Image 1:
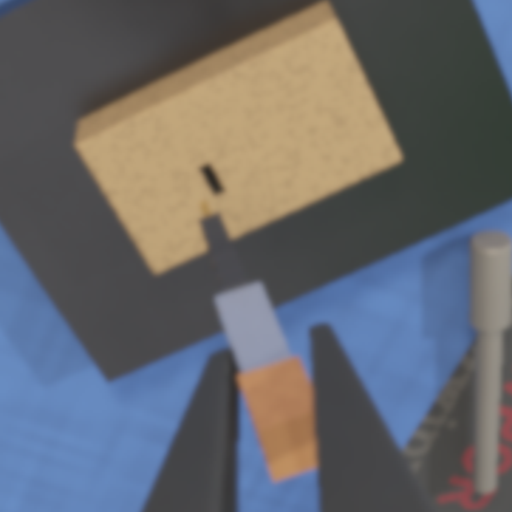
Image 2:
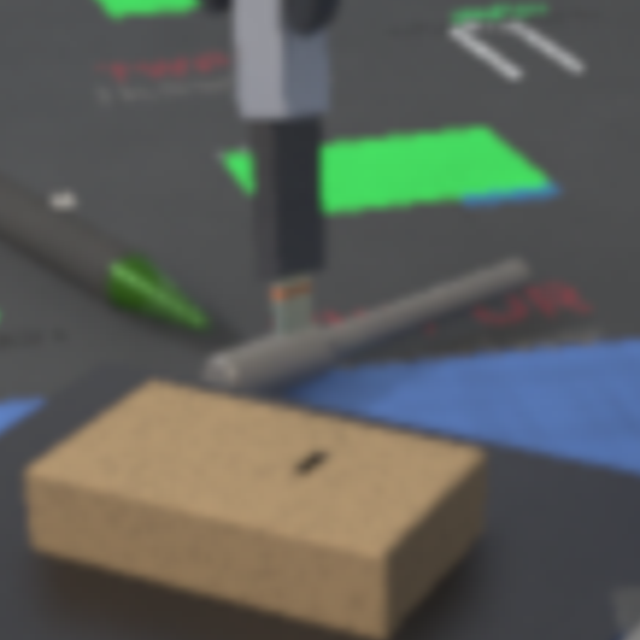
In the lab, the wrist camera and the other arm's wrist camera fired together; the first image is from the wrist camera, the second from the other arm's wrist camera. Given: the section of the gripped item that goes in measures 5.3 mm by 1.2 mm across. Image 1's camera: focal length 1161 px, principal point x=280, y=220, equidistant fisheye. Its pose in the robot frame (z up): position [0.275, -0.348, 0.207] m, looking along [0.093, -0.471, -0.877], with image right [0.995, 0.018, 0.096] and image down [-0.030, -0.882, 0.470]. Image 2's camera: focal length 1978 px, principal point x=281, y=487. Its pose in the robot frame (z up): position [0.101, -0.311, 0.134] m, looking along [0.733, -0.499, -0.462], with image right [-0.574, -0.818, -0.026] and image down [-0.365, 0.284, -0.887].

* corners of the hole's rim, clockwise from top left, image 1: x=199, y=168, x=209, y=163, x=224, y=190, x=214, y=195
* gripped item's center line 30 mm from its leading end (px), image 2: x=283, y=76
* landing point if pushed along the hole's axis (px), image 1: x=201, y=162
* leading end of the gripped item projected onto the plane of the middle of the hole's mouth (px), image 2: x=297, y=475
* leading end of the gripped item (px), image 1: x=206, y=213
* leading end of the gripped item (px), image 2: x=294, y=331
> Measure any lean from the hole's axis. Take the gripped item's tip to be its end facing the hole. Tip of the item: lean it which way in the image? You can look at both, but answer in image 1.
Right
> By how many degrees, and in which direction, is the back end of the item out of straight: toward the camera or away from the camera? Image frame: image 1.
6°, away from the camera
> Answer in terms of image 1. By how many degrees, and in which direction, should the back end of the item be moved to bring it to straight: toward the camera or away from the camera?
6°, toward the camera
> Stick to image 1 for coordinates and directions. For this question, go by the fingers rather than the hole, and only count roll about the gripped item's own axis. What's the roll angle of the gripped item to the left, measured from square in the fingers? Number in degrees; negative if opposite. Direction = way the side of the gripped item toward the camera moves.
-5
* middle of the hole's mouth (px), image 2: x=311, y=462
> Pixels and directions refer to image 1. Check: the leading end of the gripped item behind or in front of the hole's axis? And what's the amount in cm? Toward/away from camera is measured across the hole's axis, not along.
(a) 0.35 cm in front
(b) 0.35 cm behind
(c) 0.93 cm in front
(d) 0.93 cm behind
a
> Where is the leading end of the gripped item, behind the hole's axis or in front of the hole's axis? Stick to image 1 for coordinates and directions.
in front
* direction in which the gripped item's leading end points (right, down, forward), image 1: [-0.26, -0.54, 0.80]
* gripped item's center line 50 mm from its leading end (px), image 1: x=287, y=422
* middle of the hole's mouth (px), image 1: x=212, y=179
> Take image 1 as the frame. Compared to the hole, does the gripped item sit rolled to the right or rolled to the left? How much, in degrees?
right, 13 degrees
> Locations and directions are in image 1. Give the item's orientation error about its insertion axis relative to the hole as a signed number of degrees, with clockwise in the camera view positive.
13°
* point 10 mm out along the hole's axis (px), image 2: x=309, y=390
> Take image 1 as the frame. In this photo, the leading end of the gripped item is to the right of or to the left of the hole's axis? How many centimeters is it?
left, 0.15 cm
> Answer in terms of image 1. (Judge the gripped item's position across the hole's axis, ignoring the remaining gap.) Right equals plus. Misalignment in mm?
-1.5 mm
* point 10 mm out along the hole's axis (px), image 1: x=214, y=205
